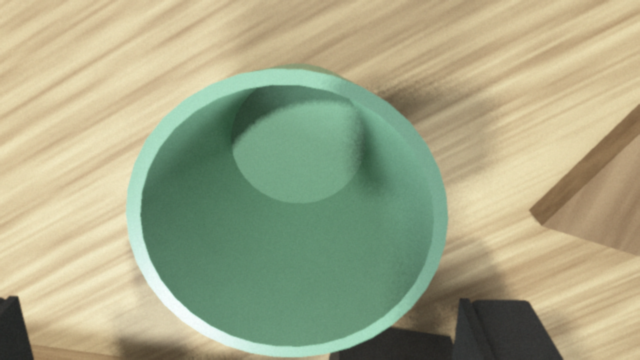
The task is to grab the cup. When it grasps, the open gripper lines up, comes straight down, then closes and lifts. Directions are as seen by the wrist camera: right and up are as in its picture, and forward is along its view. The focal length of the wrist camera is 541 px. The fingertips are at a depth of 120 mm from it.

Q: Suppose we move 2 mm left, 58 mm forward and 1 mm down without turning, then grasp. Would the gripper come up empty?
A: Yes.

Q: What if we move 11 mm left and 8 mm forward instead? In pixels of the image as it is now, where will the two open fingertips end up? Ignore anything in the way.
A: [0, 323] and [399, 325]

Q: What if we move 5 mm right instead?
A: [51, 332] and [476, 335]

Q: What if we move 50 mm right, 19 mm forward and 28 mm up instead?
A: [265, 204] and [633, 206]
